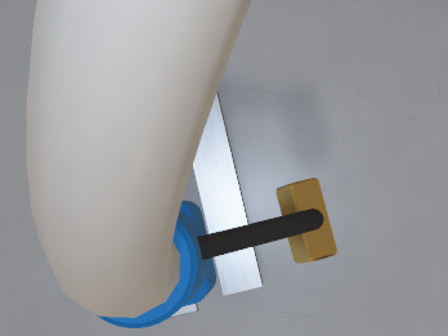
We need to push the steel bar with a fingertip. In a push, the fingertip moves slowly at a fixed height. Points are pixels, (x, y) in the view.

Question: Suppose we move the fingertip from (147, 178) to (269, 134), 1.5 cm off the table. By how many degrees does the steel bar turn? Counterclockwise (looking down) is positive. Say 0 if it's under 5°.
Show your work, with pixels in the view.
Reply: In the view, it goes mostly right.
The center of mass is at (219, 185).
The push's line passes above the center of mass.
Pushing right, above the center of mass, turns it clockwise.
Answer: -44
